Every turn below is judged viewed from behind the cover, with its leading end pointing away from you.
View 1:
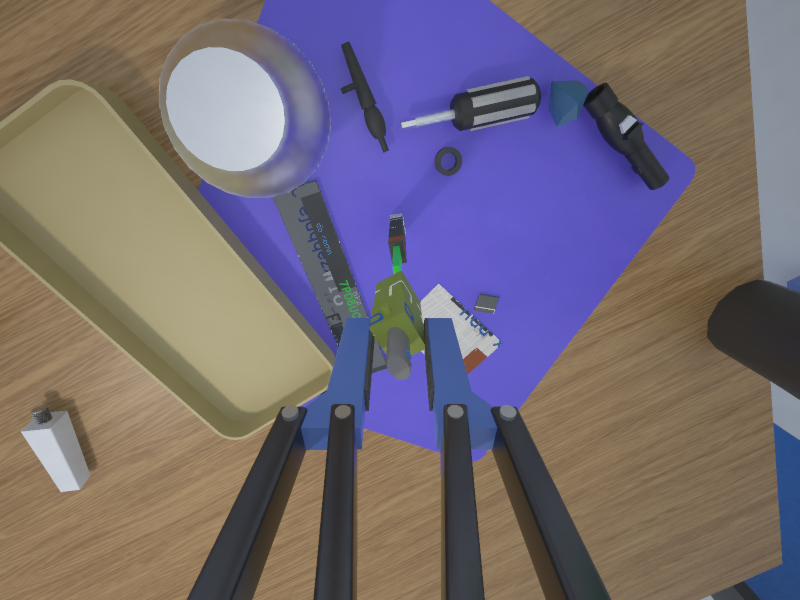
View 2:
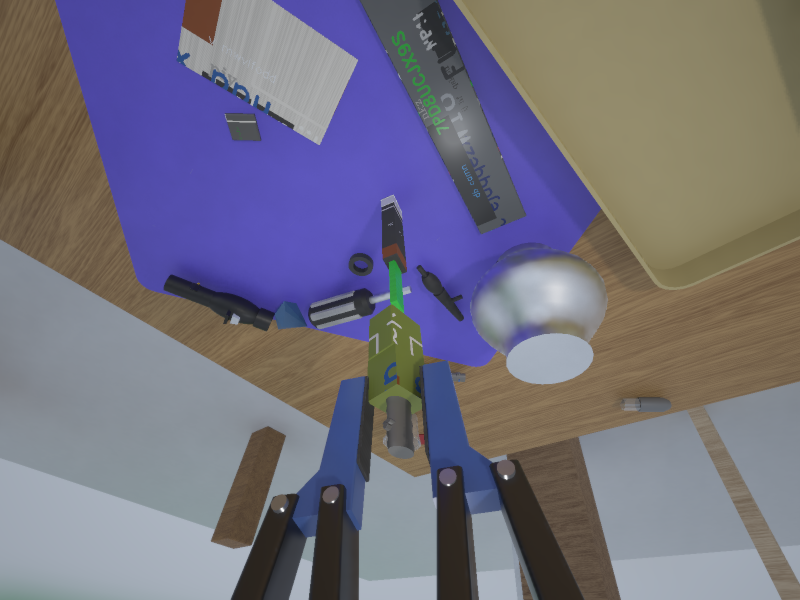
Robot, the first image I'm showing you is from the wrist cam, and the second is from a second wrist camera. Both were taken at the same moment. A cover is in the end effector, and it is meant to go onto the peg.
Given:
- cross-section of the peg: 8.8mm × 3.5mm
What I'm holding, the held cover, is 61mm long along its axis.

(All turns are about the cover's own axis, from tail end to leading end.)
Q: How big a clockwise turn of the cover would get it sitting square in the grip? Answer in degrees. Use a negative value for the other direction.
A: +29

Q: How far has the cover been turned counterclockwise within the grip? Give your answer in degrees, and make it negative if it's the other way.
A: +29
